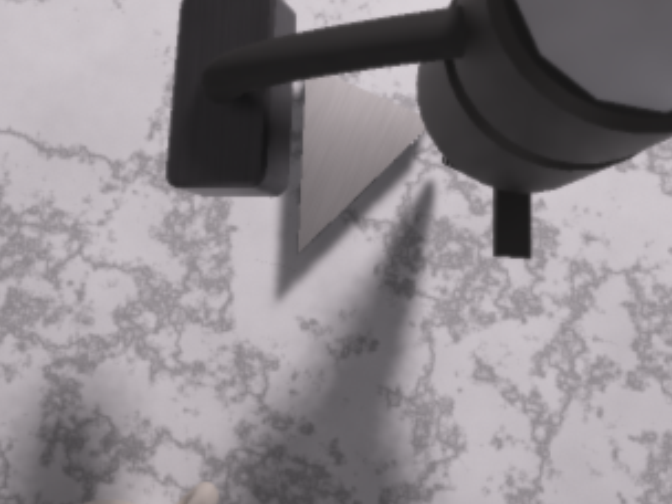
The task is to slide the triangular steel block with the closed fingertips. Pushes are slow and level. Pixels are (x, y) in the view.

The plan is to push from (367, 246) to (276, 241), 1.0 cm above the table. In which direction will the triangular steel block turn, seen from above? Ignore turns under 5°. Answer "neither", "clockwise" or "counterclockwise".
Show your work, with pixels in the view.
In the view, it goes mostly left.
The center of mass is at (344, 148).
The push's line passes below the center of mass.
Pushing left, below the center of mass, turns it clockwise.
Answer: clockwise
